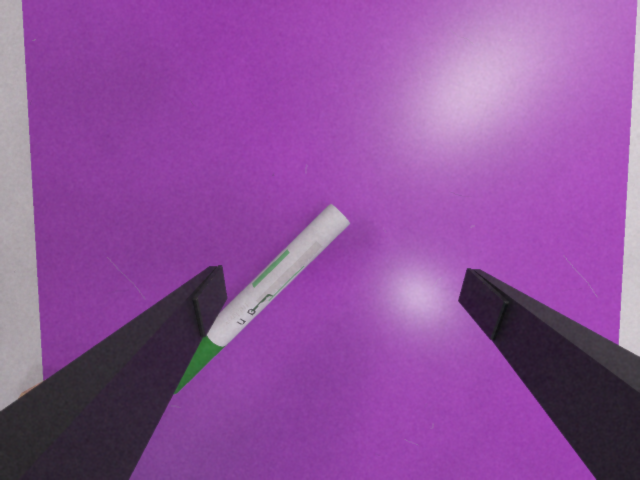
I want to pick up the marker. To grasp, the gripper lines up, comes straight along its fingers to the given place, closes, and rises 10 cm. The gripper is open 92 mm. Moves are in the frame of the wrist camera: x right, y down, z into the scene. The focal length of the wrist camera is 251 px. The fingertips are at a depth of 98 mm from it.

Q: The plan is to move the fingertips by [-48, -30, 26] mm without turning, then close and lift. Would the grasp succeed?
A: No

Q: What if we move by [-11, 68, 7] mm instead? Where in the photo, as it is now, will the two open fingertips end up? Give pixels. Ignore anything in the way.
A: [206, 442] and [426, 443]

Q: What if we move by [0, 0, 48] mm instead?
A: [256, 268] and [414, 269]
